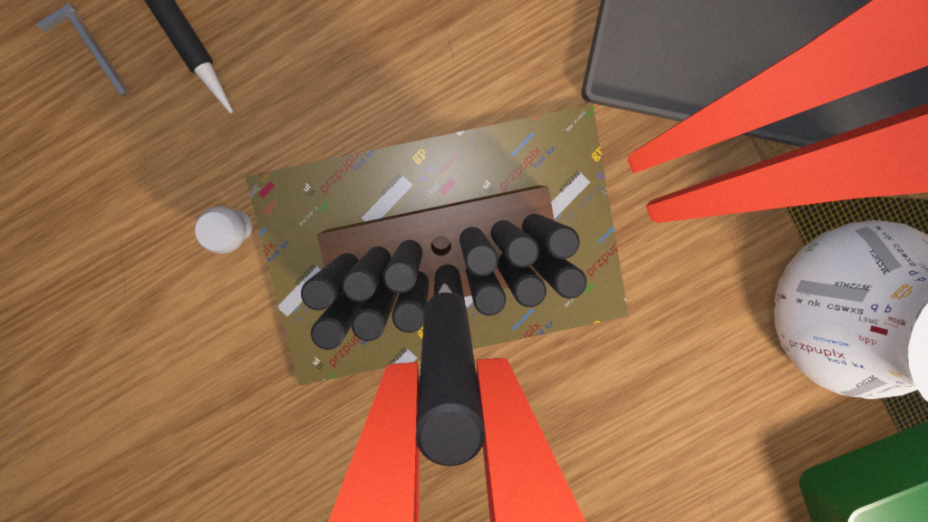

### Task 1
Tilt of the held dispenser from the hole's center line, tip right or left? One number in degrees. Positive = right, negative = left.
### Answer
0

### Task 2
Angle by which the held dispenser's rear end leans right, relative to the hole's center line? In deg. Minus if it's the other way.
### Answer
0

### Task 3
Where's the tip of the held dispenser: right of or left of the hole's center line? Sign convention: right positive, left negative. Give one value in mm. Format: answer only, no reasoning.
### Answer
+1.5

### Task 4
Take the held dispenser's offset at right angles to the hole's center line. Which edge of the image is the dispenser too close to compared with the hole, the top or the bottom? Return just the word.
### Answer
bottom

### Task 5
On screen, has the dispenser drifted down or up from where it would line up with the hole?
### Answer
Down

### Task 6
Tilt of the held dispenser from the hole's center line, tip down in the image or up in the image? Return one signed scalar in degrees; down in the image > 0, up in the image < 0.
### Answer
-5
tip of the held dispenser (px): (444,286)
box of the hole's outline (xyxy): [430, 235, 451, 255]
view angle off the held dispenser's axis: 17 degrees
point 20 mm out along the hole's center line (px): (440,251)
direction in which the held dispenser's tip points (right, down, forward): [-0.04, -0.23, 0.97]

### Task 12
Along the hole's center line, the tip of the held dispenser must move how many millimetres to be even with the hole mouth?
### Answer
Can't tell exactly from nearly end-on: about 84 to 113 mm. A look from the side would settle it.
